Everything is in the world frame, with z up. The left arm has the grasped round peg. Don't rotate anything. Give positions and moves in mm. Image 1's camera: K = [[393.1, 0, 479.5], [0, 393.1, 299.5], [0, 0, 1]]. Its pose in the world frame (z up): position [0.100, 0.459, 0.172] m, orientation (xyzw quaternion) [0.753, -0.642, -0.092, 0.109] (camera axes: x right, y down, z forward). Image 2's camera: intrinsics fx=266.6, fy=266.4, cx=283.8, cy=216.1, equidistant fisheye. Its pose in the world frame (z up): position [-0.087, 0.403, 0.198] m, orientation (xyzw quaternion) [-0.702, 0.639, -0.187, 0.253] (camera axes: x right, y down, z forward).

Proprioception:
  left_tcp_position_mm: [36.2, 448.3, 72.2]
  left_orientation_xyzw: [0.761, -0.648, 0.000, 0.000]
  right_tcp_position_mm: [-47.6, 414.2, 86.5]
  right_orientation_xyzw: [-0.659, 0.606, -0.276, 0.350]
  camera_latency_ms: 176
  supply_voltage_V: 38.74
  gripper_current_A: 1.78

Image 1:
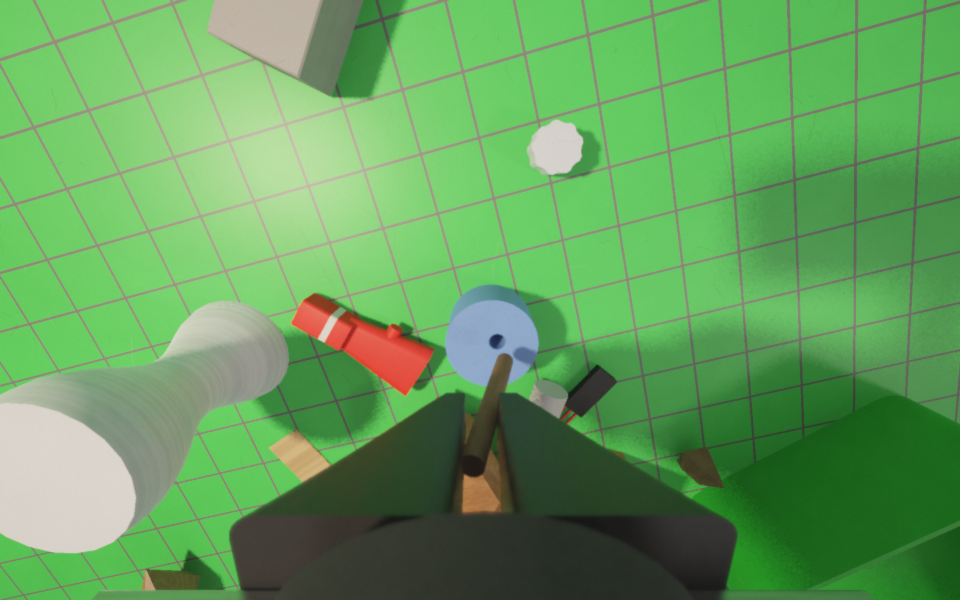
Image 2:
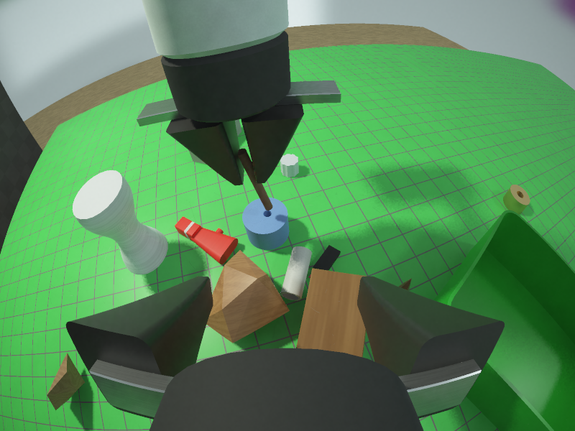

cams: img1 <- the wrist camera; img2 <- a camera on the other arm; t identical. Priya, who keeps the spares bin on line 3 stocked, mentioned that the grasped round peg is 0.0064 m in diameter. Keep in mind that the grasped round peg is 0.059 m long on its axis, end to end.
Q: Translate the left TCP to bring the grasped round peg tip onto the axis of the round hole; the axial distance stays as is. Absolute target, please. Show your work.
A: Now at [36.2, 448.3, 72.2]
Move by [2.4, 2.7, 0.0]
x: 36.2 + 2.4 = 38.6
y: 448.3 + 2.7 = 451.0
z: 72.2 + 0.0 = 72.2
Final answer: [38.6, 451.0, 72.2]
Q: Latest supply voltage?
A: 38.74 V
